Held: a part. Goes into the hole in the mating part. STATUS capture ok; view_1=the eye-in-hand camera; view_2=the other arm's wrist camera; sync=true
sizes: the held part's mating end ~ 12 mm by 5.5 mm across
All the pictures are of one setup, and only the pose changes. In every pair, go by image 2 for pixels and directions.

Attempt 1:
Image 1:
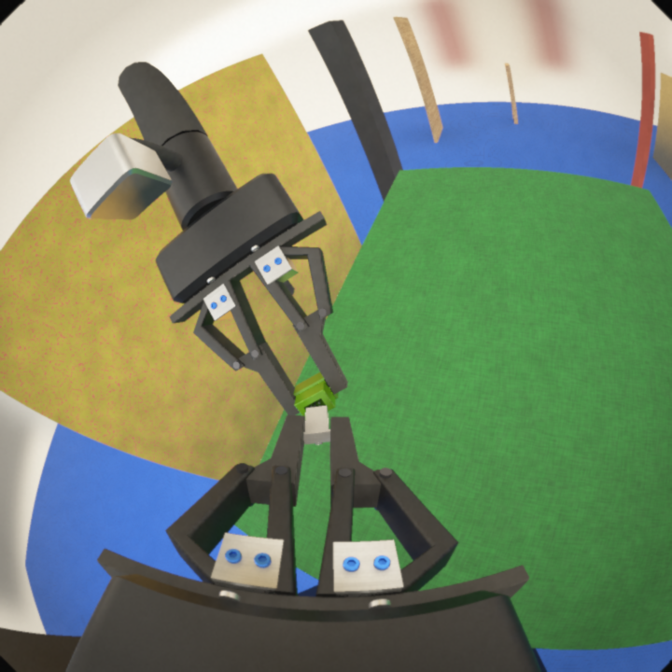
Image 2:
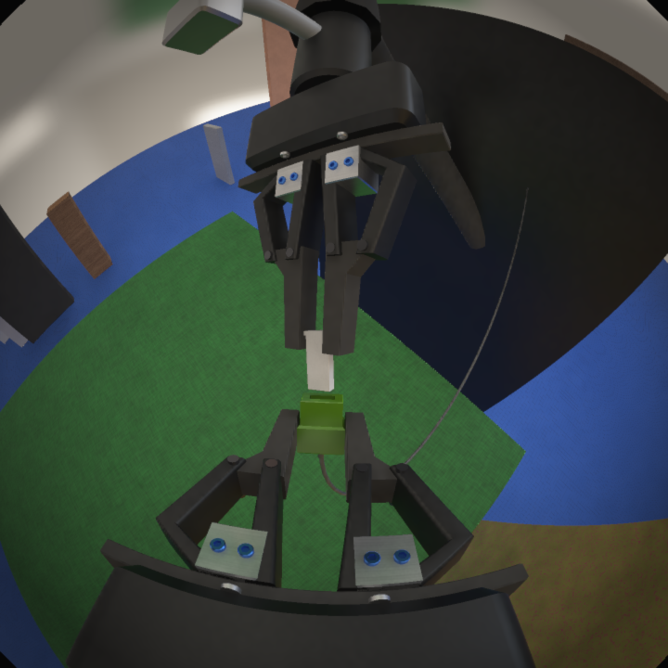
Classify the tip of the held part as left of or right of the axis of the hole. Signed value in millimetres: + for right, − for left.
-0.8

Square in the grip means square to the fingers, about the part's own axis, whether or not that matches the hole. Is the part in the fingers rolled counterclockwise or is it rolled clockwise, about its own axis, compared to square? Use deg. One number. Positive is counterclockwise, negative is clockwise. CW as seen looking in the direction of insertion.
8.7

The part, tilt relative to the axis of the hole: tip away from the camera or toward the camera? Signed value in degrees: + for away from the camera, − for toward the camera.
0.0
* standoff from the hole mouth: 3.7 mm

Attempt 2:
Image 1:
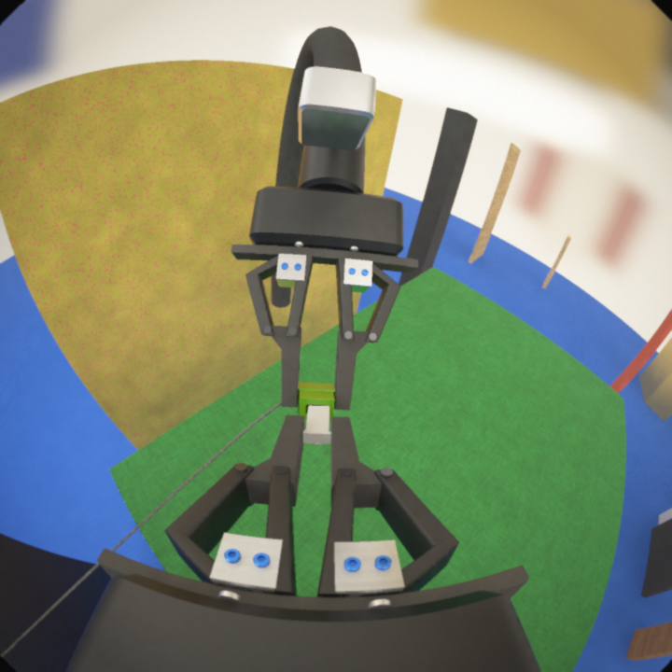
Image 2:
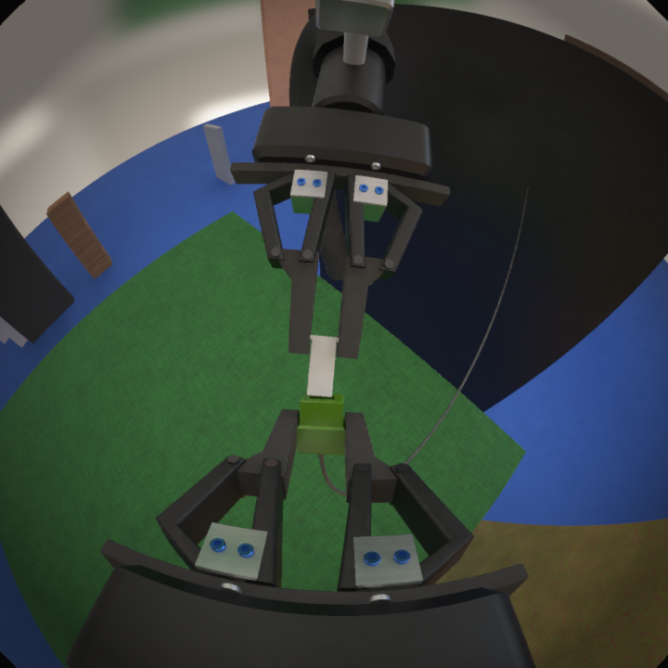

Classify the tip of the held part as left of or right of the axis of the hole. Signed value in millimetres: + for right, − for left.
-1.6

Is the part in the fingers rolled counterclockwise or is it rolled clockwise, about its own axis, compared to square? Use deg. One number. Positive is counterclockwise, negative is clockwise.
0.0

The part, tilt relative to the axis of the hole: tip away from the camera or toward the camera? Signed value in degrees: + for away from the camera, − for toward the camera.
-8.2
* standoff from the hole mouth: 1.1 mm

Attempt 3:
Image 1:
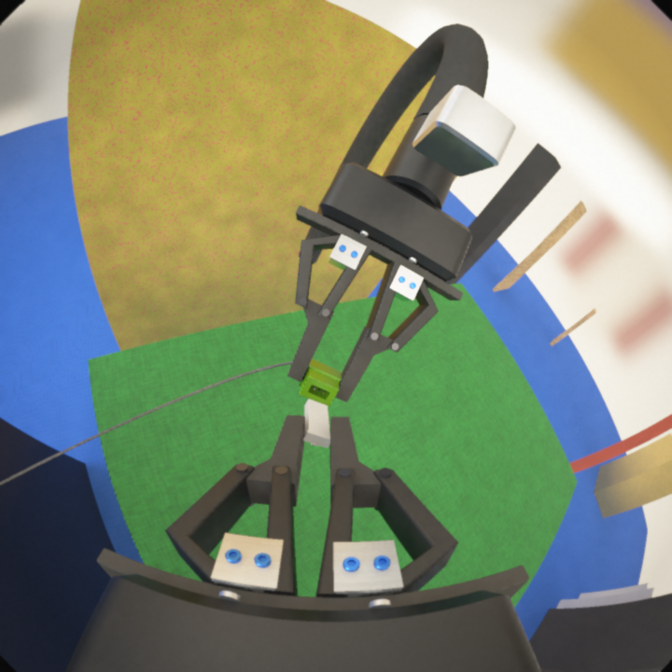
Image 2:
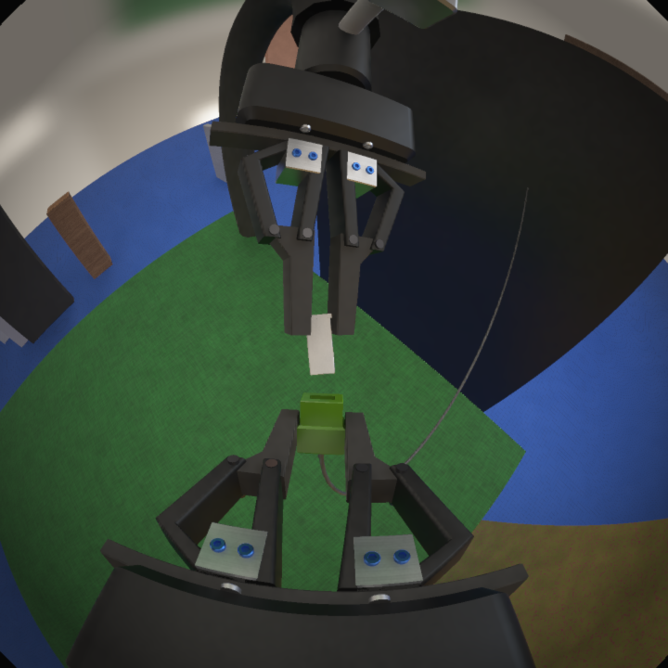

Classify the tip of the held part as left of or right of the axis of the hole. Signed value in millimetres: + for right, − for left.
-0.1

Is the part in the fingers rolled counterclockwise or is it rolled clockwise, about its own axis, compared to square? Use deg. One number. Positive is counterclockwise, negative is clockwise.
-25.5

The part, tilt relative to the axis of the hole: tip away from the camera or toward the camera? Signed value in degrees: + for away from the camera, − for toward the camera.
-6.1
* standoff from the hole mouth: 11.3 mm

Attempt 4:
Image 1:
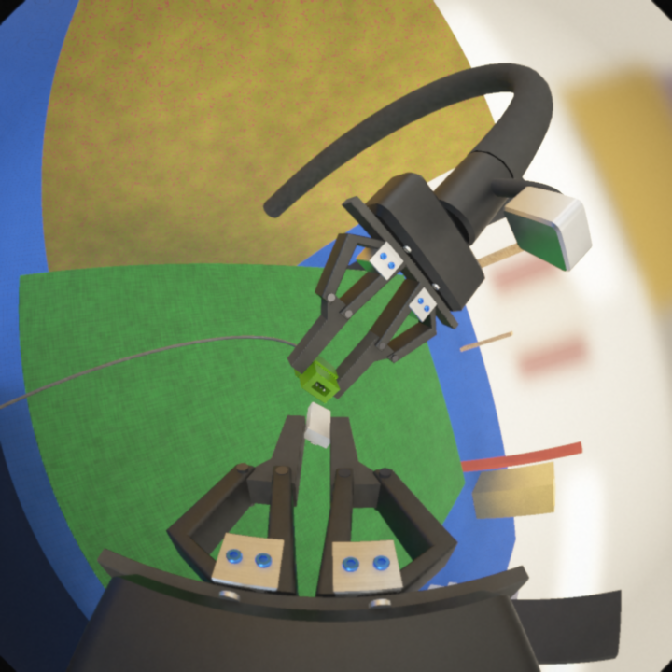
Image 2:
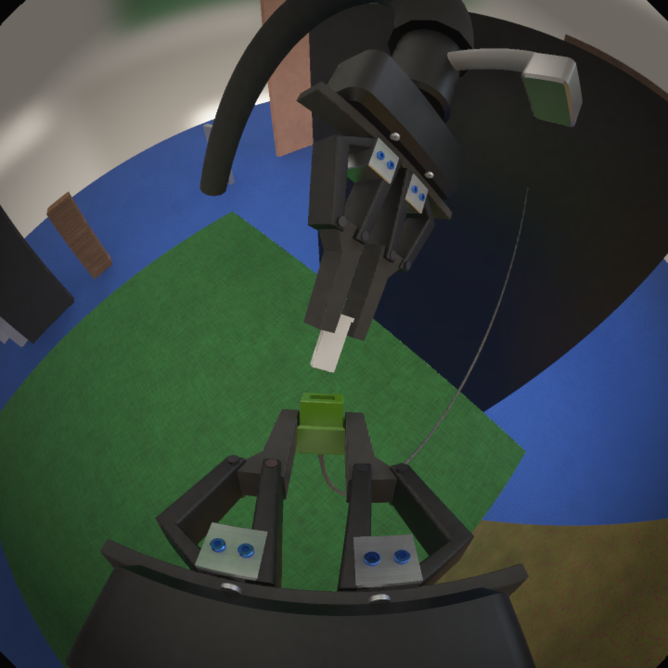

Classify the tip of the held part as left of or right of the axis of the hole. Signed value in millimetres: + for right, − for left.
-0.7

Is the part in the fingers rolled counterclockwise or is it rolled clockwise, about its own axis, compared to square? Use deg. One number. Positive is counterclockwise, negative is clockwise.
-29.6

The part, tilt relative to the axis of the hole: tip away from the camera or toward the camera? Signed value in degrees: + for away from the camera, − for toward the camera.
-0.2
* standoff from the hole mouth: 13.1 mm
